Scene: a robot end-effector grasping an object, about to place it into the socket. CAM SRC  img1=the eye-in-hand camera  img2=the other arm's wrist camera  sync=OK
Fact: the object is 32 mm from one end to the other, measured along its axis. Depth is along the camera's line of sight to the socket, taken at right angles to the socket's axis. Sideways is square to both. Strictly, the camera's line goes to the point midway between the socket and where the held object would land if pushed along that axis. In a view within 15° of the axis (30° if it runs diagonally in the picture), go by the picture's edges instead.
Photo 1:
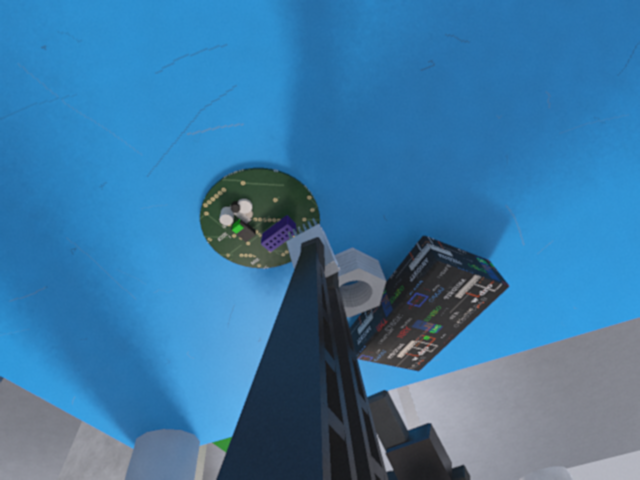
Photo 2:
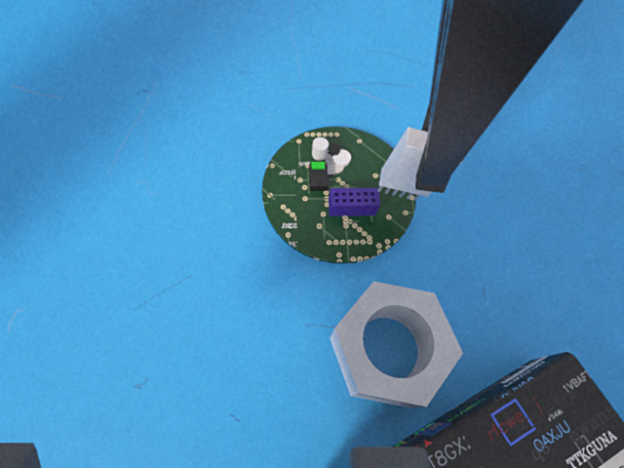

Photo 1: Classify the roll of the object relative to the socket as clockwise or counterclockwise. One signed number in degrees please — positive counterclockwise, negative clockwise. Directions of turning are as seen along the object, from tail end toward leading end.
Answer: -12.5
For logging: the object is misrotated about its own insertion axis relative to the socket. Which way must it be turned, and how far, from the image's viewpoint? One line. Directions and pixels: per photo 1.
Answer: counterclockwise 12.5 degrees
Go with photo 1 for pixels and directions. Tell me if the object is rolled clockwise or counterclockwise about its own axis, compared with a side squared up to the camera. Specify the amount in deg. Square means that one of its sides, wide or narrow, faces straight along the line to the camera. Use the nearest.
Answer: counterclockwise, 11.5°
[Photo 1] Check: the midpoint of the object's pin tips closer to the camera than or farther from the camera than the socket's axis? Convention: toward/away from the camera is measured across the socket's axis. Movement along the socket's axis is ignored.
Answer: closer
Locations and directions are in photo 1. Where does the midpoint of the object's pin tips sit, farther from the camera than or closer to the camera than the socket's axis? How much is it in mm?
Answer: closer, 8.0 mm
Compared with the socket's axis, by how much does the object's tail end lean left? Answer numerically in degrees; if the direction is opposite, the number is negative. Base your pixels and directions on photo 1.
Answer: -7.2
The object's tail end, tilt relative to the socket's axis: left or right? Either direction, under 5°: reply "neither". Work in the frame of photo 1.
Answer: right
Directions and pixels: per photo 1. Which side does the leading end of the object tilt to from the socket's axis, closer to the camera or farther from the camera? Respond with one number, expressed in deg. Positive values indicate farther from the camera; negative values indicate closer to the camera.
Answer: -1.1
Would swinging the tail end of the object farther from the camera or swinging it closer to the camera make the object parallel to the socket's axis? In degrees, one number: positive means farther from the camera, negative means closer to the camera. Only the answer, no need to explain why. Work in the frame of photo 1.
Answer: -1.1
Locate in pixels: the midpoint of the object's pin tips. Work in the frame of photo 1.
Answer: (302, 227)
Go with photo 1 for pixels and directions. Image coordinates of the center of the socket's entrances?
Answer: (278, 238)
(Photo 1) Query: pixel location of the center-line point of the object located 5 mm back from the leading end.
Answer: (304, 234)
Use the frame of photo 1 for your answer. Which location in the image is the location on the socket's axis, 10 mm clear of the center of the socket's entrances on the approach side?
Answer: (279, 251)
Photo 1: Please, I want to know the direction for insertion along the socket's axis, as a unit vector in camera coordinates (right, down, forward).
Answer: [-0.12, -0.60, 0.79]
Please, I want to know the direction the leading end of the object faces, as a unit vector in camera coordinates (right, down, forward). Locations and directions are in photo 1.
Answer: [-0.24, -0.60, 0.76]
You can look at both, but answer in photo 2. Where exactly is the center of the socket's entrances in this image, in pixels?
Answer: (355, 196)
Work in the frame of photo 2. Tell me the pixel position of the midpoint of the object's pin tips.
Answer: (397, 191)
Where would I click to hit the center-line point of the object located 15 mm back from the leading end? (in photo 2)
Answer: (413, 171)
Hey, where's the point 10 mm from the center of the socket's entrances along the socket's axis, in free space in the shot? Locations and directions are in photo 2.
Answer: (359, 182)
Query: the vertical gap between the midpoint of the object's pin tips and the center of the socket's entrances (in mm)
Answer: 4.0 mm
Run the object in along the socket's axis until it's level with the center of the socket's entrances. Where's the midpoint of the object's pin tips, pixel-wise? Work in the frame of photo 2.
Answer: (394, 197)
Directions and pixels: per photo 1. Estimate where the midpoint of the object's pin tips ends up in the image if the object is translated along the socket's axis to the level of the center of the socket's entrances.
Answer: (301, 222)
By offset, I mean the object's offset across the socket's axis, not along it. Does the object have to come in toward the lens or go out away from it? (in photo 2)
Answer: in
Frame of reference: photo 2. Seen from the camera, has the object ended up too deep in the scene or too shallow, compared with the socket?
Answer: Too deep
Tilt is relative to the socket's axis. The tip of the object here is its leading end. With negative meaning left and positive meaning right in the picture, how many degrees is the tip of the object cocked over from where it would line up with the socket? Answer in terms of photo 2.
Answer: -6.7°
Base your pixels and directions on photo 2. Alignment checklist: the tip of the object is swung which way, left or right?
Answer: left
